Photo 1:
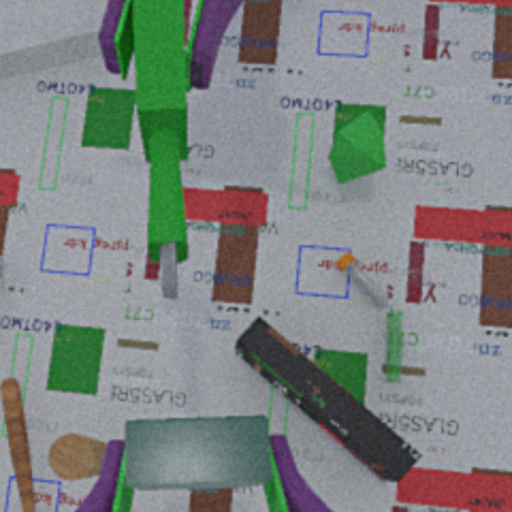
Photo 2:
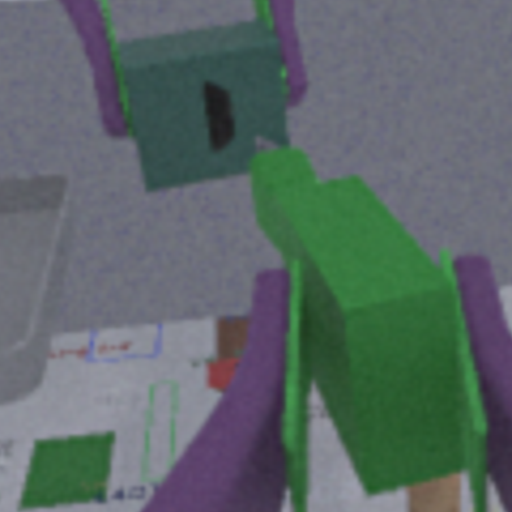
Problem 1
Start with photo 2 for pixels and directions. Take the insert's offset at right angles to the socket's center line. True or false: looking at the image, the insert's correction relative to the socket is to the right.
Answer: False
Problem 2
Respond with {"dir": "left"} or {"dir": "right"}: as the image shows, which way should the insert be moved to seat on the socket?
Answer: {"dir": "left"}
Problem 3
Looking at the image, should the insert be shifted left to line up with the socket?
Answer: Yes
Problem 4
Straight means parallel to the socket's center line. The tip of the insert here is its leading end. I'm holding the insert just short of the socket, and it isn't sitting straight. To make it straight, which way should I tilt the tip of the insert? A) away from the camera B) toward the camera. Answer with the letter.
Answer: B
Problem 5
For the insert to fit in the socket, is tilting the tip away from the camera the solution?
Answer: No
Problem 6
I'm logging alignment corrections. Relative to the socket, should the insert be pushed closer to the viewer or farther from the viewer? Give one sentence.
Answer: It should be pushed farther from the viewer.
